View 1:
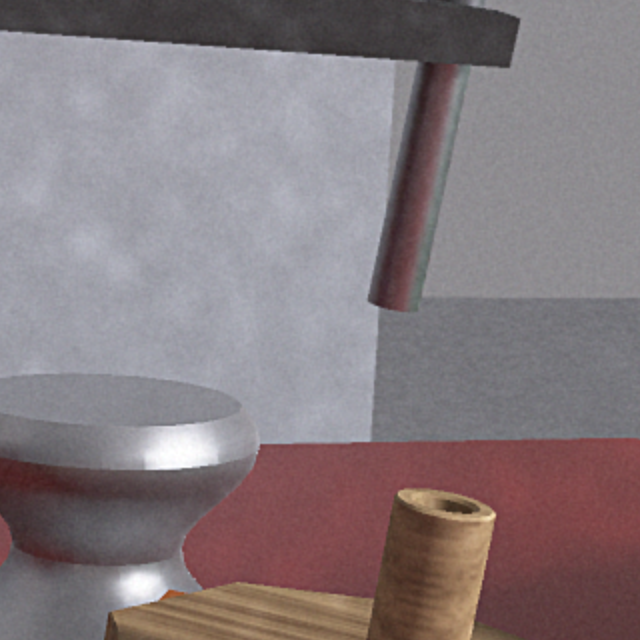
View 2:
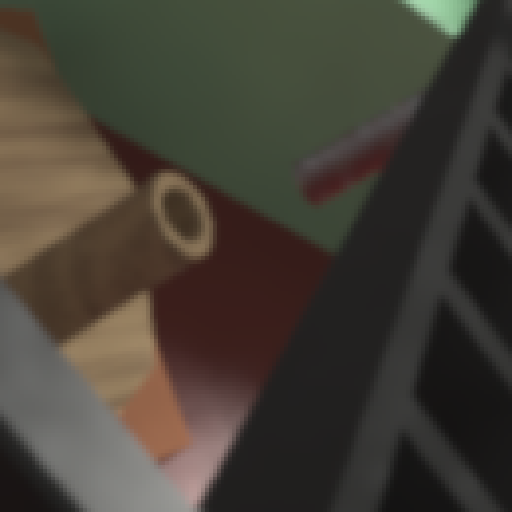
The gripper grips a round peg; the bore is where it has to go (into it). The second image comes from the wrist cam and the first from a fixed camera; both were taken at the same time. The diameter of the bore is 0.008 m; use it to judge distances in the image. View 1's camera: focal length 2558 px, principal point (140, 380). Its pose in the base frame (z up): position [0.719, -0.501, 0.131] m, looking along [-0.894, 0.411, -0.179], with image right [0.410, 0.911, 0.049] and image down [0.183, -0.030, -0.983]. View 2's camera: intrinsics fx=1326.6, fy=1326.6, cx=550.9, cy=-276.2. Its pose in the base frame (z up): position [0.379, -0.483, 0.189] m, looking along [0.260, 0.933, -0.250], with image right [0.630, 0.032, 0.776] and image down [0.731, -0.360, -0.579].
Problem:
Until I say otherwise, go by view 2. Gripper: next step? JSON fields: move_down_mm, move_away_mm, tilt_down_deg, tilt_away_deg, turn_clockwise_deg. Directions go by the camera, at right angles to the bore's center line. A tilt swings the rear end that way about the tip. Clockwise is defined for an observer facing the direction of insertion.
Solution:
{"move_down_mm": -5.6, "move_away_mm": 11.8, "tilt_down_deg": -2, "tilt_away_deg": -1, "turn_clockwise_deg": 0}
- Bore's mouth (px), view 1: (445, 502)
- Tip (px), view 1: (393, 305)
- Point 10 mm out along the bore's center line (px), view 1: (460, 427)
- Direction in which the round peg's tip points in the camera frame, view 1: [-0.18, 0.95, 0.25]
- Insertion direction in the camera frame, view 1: [-0.17, 0.96, 0.21]
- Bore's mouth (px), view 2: (183, 213)
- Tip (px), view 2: (308, 182)
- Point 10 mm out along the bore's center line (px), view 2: (237, 178)
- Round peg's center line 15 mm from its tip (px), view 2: (403, 128)
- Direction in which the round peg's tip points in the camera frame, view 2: [-0.85, 0.52, 0.13]
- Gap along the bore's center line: 24.9 mm
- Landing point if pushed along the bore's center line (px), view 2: (160, 276)
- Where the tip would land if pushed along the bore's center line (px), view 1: (355, 497)
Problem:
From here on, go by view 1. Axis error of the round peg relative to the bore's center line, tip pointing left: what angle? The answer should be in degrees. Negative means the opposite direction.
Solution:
1
